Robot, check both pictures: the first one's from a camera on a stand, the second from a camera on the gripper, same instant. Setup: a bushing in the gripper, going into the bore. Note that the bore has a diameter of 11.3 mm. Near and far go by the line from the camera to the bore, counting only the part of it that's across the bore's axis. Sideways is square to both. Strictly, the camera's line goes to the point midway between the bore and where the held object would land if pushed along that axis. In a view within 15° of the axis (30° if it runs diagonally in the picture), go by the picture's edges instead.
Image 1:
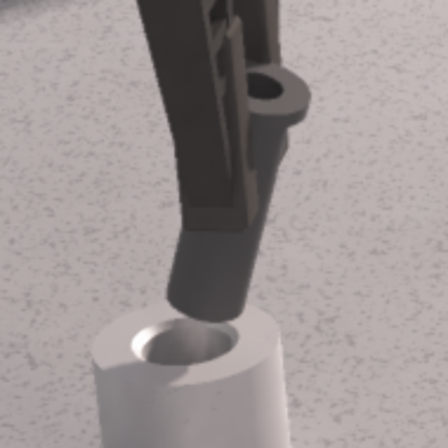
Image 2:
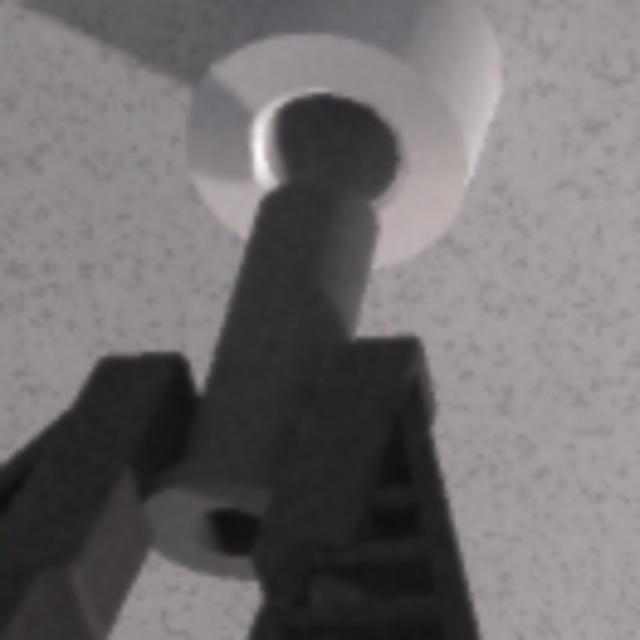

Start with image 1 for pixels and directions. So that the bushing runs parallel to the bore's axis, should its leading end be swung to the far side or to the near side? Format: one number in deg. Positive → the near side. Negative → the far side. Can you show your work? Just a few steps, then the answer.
If it were straight, the bushing would be seen about 64° from end-on
It's seen about 58° from end-on
Its back end leans 64 - 58 = 6° to the near side, so its leading end points to the far side
=> 6

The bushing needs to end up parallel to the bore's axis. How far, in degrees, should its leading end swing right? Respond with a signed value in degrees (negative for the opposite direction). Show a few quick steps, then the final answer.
Leading end at [205, 300]
30 mm back along its center line: [255, 91]
If it were straight, that would be at [181, 75]
The difference has a component of 71.4 px right
At about 8.48 px/mm, that's 71.4 / 8.48 = 8.4 mm
Its back end leans asin(8.4 / 30) = 16° that way, so its leading end points left
=> 16
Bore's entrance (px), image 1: [185, 341]
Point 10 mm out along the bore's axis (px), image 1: [178, 268]
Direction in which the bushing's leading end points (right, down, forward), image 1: [-0.26, 0.84, 0.48]
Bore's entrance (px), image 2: [328, 156]
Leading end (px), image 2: [319, 220]
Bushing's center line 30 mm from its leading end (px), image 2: [236, 524]
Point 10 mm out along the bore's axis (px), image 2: [299, 215]
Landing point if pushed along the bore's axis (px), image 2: [334, 187]
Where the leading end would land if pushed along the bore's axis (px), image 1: [209, 341]

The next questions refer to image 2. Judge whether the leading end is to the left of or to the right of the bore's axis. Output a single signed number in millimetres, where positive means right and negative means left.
1.5

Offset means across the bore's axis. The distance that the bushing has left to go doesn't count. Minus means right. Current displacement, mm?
-1.5 mm
